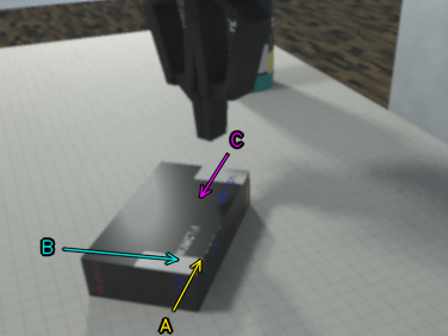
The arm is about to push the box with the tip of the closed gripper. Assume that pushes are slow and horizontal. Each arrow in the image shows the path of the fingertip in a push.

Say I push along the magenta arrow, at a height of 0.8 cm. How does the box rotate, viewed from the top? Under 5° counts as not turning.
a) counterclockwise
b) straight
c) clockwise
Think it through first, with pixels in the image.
The push goes from (227, 154) to (201, 196).
In the image, it goes mostly down.
The center of mass is at (177, 227). Projected to the push's height, it's at (177, 232).
The push's line passes through the center of mass.
Pushing down, through the center of mass, slides it with almost no turn.
Answer: b
